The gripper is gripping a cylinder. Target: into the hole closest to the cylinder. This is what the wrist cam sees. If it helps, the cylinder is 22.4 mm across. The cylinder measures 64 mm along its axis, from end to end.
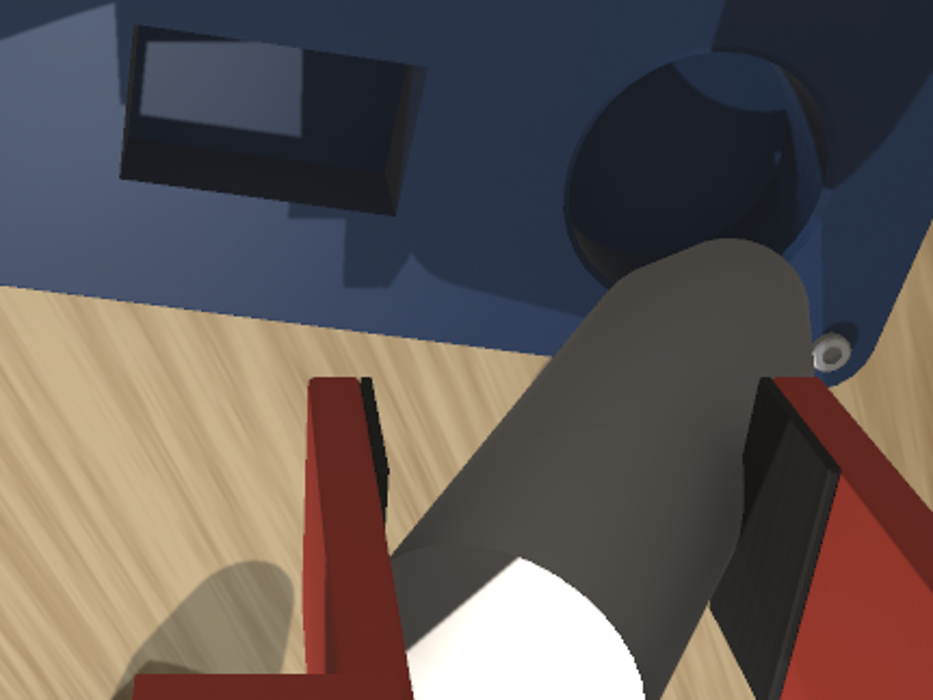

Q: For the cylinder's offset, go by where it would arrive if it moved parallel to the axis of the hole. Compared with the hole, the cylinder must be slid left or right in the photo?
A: Left

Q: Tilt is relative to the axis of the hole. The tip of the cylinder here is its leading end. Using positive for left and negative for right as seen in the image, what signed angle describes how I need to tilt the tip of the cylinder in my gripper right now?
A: 31°

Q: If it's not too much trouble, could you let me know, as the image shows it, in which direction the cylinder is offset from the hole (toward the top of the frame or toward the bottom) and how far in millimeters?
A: Toward the bottom of the frame, 9.5 mm

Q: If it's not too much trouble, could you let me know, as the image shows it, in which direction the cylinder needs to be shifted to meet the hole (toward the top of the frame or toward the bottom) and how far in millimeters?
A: Toward the top of the frame, 9.5 mm

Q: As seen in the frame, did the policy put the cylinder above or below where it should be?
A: Below

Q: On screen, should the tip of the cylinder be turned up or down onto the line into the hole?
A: down

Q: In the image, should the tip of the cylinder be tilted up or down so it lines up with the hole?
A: down
